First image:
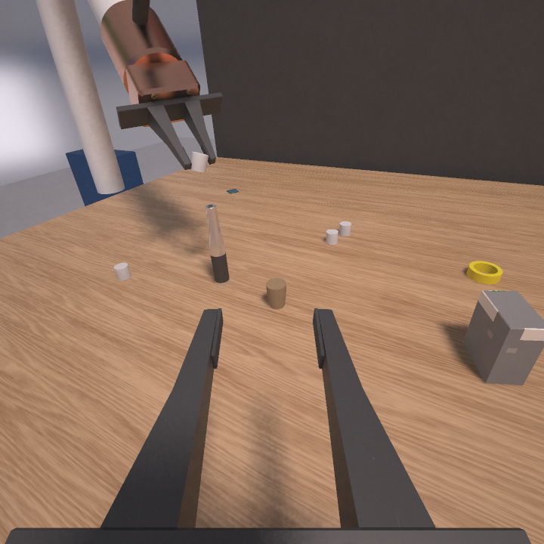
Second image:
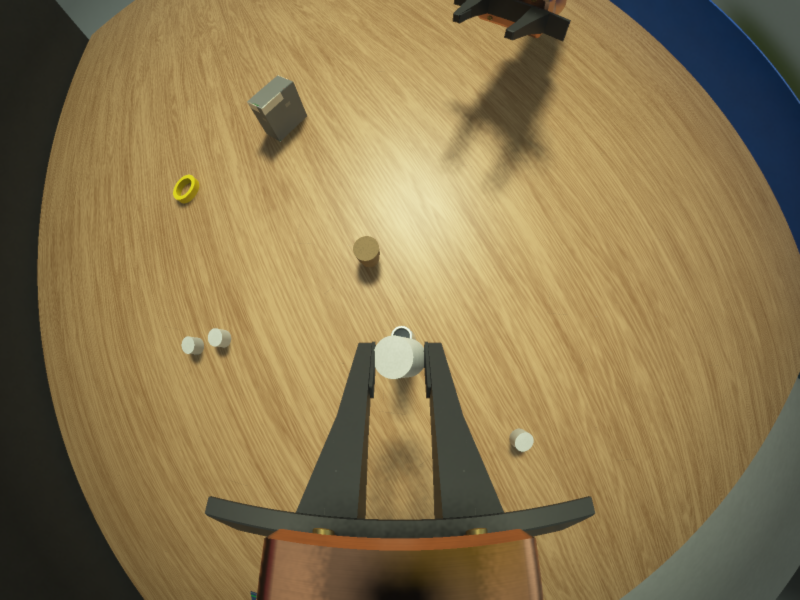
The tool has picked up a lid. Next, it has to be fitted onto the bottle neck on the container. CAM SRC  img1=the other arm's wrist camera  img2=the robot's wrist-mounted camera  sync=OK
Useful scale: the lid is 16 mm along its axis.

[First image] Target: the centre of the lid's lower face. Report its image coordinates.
(197, 170)

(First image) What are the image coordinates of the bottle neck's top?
(210, 206)

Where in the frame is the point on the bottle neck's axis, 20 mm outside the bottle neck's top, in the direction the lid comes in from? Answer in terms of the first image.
(207, 186)

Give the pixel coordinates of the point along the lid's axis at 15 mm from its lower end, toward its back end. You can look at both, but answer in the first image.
(200, 154)

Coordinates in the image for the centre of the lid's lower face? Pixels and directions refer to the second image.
(408, 357)

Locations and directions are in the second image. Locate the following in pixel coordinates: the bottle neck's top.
(401, 336)

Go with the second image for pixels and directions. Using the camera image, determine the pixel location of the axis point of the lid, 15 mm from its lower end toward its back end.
(393, 357)

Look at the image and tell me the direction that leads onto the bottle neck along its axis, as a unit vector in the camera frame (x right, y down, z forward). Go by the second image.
[0.03, 0.18, 0.98]

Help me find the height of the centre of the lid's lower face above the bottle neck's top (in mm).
32.9 mm

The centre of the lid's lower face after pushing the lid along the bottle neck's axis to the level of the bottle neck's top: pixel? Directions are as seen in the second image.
(408, 357)

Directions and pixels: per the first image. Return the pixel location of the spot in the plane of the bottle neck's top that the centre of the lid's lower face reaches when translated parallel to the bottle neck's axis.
(203, 203)

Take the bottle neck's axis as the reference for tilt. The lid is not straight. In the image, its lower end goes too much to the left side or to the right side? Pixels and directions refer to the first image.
left

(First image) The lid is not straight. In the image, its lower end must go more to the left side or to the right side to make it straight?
right

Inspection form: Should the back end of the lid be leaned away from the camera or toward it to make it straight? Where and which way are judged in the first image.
The back end should be leaned 6° toward the camera.

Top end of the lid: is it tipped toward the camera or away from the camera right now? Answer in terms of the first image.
away

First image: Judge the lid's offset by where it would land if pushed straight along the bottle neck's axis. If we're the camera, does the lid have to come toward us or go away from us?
toward us

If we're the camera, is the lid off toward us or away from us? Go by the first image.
away from us

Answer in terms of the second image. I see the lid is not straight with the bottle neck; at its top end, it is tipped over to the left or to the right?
It is tipped to the left.

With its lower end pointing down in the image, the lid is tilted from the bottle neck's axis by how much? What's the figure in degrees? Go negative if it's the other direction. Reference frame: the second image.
1
